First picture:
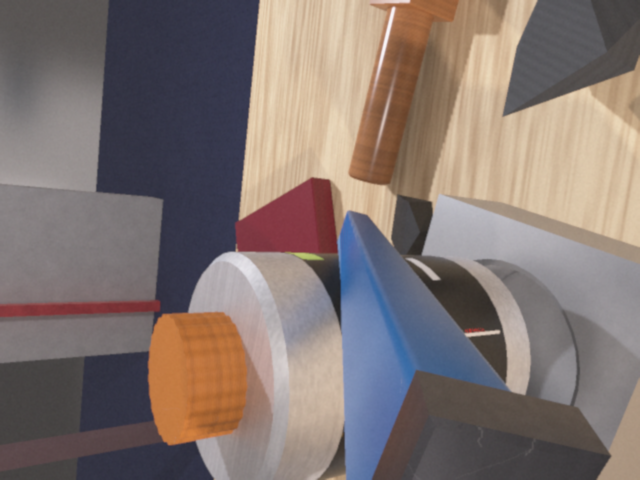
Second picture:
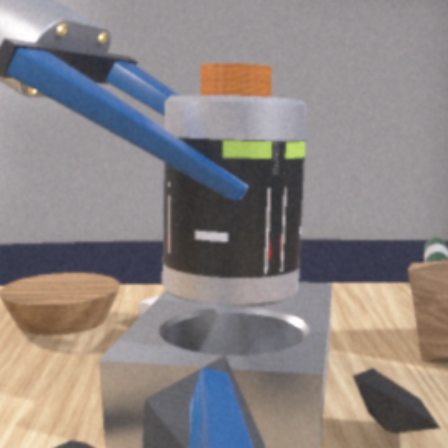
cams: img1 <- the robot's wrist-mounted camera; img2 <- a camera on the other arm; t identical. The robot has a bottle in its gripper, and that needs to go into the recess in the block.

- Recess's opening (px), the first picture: [486, 354]
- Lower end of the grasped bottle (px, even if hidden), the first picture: [456, 345]
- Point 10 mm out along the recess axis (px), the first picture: [465, 357]
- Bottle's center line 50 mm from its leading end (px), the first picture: [313, 361]
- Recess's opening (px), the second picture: [234, 329]
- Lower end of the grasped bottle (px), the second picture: [230, 290]
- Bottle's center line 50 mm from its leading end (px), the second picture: [234, 160]
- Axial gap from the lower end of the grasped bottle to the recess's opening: 17 mm
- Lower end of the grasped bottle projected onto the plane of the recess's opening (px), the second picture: [230, 333]
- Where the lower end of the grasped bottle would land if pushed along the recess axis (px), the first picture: [493, 341]
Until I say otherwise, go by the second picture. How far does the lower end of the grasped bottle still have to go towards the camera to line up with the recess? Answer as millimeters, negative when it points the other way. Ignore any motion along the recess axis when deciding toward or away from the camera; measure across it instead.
-5
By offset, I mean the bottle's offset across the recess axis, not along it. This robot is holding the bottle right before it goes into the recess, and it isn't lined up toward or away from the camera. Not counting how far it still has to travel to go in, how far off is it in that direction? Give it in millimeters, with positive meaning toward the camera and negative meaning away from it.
+5 mm
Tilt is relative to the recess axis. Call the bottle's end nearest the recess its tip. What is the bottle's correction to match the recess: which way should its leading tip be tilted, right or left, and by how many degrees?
Right, 2 degrees
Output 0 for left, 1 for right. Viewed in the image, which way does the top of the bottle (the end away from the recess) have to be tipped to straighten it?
0
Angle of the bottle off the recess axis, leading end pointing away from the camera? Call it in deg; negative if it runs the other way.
-1
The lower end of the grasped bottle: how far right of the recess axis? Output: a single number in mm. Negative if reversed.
-2
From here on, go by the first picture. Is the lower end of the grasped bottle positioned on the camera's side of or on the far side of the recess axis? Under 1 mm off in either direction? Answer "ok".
Camera's side
